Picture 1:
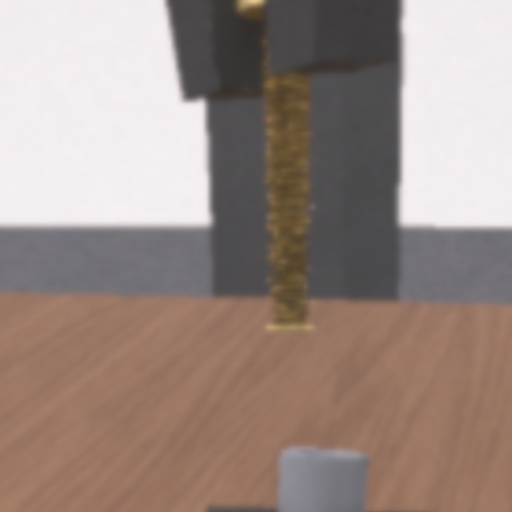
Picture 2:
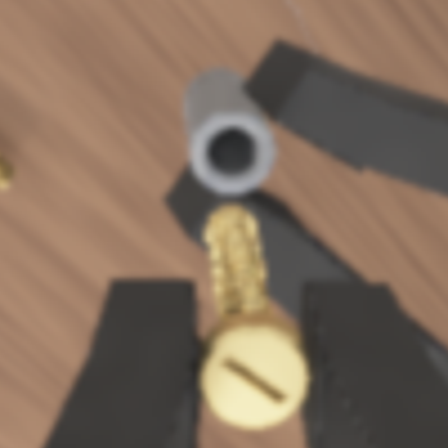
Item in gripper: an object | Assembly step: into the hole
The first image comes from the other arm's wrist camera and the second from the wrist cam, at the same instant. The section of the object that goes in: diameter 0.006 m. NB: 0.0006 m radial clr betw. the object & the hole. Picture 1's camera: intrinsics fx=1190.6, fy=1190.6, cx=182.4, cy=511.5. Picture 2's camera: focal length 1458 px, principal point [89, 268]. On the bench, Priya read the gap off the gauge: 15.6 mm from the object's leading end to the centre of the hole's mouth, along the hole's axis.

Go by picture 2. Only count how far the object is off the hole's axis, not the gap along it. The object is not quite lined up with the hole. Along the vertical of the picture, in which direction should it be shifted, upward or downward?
Upward

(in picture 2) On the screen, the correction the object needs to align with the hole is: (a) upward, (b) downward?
(a) upward

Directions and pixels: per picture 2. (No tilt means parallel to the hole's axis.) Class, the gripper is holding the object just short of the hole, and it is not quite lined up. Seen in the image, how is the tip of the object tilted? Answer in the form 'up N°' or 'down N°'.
up 5°

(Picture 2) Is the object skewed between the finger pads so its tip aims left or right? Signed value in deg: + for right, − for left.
0

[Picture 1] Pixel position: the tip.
[290, 330]

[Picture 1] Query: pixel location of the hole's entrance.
[325, 452]

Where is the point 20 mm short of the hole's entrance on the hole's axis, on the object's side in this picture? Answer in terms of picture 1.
[335, 299]

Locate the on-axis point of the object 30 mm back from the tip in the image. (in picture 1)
[287, 86]

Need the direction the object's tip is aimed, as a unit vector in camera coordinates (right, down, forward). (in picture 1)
[0.03, 0.98, 0.18]

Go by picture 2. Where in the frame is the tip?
[231, 227]

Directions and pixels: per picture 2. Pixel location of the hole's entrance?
[232, 152]

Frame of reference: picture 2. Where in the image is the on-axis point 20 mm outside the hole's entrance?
[242, 188]

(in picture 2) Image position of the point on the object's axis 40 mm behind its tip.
[252, 366]

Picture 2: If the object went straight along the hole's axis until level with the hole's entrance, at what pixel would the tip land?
[224, 196]

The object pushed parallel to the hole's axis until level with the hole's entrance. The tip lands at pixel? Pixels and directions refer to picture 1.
[282, 451]

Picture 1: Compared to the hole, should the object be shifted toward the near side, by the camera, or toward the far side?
Toward the far side, 3.0 mm.

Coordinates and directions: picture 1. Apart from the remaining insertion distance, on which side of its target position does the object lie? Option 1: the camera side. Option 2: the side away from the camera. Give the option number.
1

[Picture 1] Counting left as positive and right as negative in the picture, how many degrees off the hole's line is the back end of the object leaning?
4°

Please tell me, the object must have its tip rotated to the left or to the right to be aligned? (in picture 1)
To the left.
